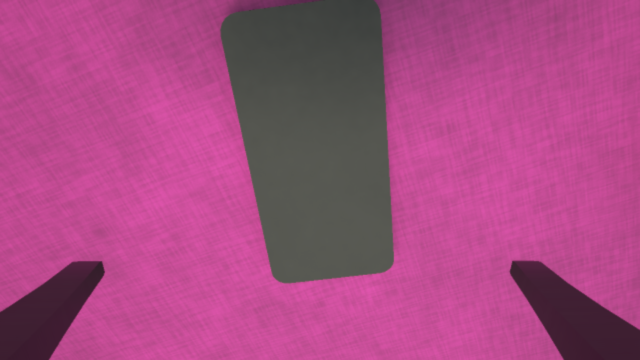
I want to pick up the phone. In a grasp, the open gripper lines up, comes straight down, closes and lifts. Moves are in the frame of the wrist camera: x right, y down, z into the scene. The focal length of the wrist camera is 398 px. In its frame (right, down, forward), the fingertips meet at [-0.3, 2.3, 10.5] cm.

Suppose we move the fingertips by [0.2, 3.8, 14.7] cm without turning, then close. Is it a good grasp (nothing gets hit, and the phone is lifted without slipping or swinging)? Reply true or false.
false

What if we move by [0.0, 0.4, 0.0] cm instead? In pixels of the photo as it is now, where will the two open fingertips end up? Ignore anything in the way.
[103, 281] and [510, 280]

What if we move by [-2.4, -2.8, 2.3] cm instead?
[68, 163] and [404, 165]
